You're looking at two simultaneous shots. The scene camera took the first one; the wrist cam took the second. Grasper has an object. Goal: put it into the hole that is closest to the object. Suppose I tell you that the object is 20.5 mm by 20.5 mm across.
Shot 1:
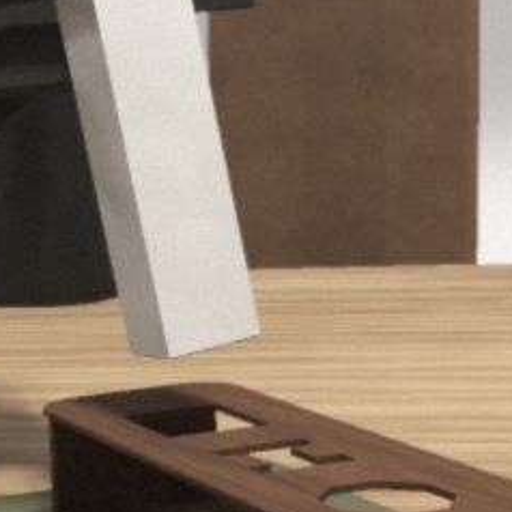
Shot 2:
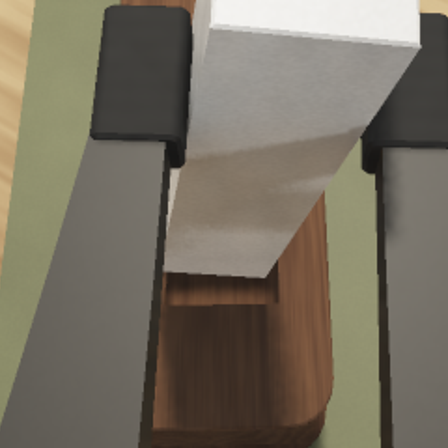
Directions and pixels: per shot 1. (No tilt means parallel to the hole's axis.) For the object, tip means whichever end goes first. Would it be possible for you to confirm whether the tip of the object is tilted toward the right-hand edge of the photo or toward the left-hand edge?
It is tilted toward the right-hand edge.
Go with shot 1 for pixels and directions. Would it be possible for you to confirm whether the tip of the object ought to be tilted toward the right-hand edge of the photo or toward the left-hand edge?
It ought to be tilted toward the left-hand edge.
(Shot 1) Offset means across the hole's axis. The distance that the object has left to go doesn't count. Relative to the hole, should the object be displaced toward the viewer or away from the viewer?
Toward the viewer
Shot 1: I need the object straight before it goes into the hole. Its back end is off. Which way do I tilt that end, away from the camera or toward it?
Toward the camera.
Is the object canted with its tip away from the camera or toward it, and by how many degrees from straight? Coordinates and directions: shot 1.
Tip toward the camera, 3°
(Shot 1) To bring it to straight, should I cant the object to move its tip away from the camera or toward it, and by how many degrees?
Tip away from the camera, 3°
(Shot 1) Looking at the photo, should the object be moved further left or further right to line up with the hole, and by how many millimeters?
Further left, 1 mm
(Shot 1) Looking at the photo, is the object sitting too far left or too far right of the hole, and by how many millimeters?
Too far right, 1 mm
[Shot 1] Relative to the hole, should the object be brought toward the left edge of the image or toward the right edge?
It should be brought toward the left edge.
